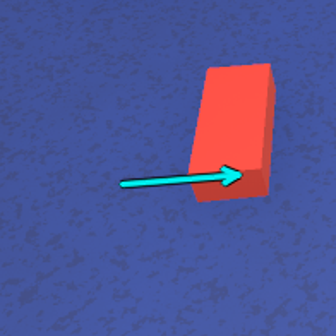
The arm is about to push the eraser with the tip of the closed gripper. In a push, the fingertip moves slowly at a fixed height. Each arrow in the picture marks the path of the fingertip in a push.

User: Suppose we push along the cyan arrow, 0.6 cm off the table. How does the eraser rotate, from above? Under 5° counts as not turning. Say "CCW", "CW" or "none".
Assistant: CCW

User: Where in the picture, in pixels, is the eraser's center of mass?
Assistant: (236, 128)

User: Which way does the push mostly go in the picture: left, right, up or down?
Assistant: right
